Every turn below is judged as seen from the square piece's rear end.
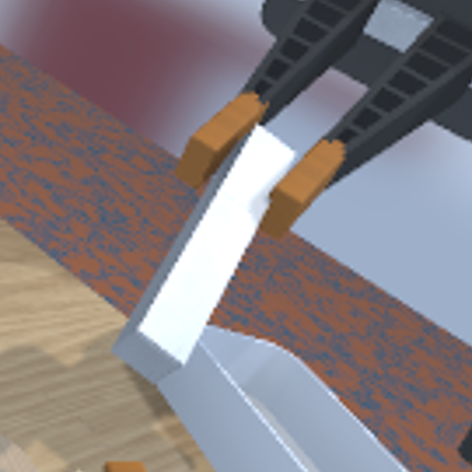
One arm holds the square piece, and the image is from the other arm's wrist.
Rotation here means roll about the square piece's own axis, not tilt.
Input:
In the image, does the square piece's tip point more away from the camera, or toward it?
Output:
Toward
